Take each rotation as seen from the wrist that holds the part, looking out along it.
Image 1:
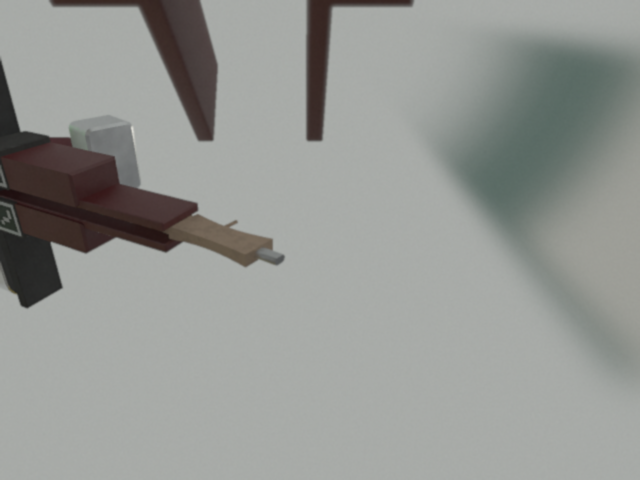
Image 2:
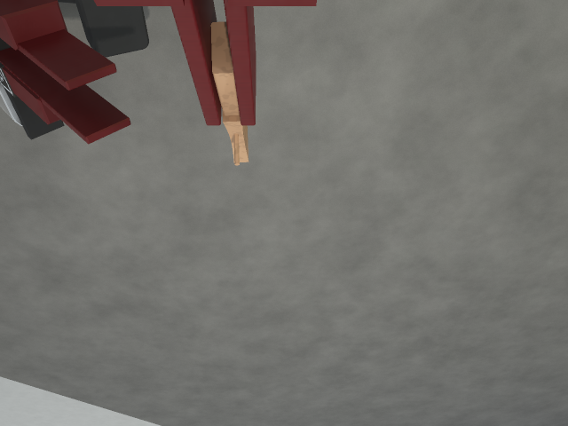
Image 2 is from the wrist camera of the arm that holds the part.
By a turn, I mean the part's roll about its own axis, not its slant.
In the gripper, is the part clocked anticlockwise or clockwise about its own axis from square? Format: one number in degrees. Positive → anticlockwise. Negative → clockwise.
3
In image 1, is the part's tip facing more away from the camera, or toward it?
Toward
